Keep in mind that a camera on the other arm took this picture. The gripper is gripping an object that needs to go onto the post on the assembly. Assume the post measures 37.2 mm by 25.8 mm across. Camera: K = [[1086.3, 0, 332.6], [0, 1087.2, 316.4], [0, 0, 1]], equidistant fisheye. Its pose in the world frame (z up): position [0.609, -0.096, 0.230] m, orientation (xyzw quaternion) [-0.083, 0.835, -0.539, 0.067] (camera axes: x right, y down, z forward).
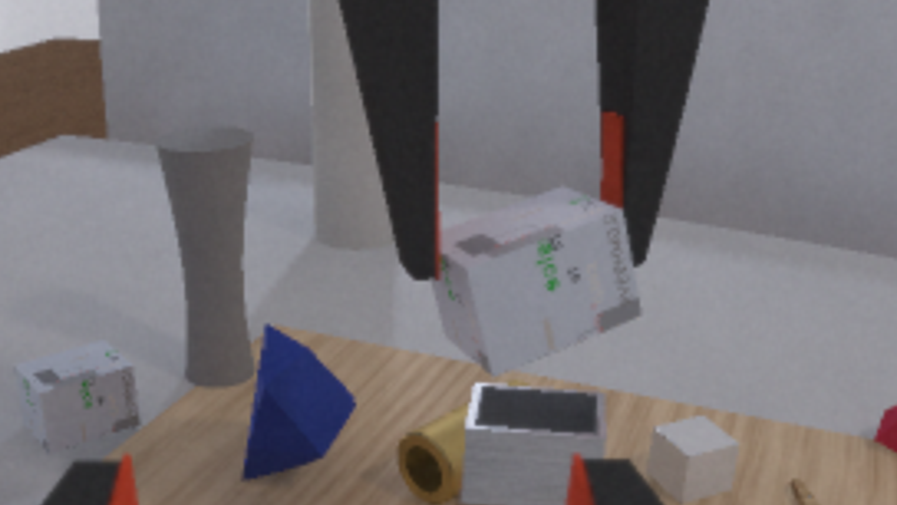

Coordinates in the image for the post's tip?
(537, 409)

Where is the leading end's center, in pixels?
(541, 327)

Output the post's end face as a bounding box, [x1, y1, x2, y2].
[465, 382, 606, 438]

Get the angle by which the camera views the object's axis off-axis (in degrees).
65

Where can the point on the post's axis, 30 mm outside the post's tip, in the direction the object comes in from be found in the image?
(544, 308)

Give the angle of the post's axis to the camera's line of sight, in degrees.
61

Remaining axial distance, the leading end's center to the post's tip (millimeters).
26 mm

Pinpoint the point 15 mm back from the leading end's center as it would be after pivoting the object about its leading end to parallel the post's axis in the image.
(545, 273)

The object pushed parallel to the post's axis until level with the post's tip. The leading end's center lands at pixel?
(535, 414)

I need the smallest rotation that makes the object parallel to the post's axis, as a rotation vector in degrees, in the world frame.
[1, -15, 0]

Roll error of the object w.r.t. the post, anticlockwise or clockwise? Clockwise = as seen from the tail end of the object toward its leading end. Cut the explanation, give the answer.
anticlockwise

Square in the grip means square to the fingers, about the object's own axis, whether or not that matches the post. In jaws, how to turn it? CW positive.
+9°

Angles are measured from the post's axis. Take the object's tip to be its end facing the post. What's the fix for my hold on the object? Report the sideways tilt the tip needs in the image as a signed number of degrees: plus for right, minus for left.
-15°

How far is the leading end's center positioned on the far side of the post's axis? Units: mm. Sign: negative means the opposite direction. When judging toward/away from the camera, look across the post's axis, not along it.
-3

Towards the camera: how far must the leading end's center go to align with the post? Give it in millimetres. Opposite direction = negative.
-3

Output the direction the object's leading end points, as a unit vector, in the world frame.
[-0.25, -0.02, -0.97]
